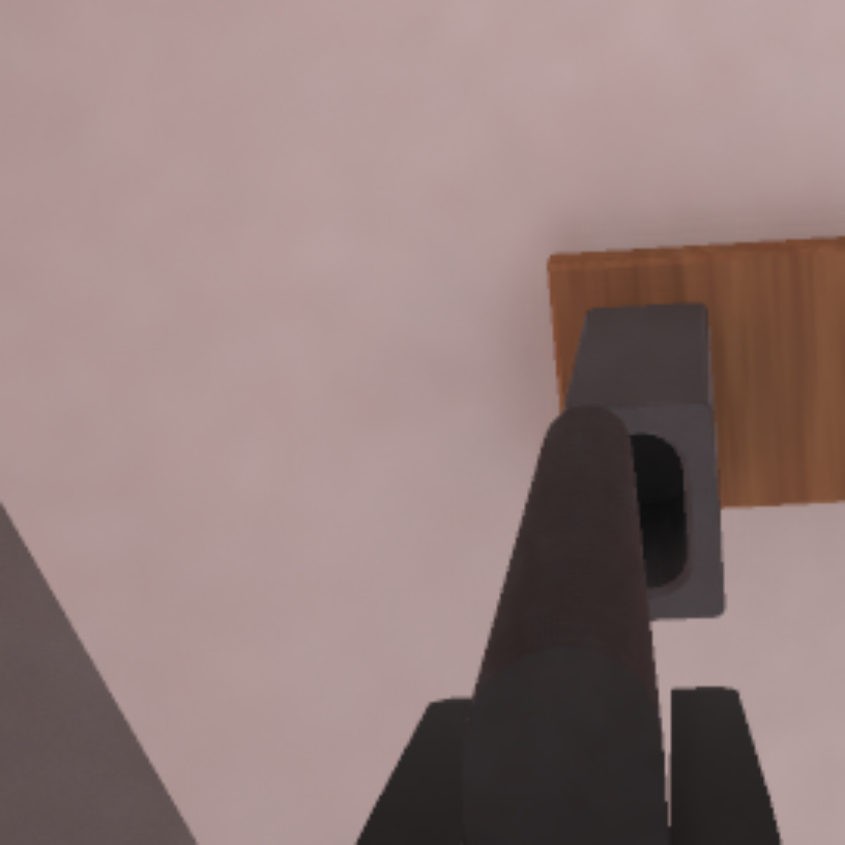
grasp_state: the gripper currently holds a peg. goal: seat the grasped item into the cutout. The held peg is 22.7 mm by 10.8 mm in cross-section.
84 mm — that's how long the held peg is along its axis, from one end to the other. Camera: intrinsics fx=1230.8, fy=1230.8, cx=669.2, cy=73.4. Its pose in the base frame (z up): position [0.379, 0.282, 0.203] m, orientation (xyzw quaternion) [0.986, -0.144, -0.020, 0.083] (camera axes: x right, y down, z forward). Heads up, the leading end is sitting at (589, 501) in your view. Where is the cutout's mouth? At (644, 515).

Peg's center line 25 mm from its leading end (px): (586, 559)
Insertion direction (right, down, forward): [0.01, -0.17, 0.99]
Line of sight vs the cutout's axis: 29.6°
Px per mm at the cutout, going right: 7.2
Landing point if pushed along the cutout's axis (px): (601, 424)
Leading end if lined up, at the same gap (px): (638, 603)
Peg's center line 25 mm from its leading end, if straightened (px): (570, 629)

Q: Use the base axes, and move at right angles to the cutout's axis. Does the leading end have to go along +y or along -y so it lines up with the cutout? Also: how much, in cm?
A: 1.4 cm -y

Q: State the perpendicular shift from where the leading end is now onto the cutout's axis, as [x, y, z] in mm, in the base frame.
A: [1.7, -14.5, 0.0]

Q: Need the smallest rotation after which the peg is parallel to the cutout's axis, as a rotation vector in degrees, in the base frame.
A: [14, -8, 0]

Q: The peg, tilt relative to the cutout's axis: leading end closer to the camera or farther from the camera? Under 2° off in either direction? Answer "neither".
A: Farther

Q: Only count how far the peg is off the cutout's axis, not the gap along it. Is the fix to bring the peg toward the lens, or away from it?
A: Away from the lens, 13 mm.

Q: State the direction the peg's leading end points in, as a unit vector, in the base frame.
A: [-0.14, -0.25, -0.96]

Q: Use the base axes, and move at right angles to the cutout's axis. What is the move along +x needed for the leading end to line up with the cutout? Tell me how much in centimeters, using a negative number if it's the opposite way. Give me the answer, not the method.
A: +0.2

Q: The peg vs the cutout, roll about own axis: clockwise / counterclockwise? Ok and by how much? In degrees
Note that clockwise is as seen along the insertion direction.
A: 0.5° clockwise

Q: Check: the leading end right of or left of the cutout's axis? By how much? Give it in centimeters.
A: 0.7 cm left

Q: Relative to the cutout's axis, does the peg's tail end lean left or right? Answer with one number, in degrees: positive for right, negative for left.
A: +2.0

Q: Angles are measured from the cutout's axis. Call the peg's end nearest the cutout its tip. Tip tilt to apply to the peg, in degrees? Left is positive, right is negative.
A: -2.0°
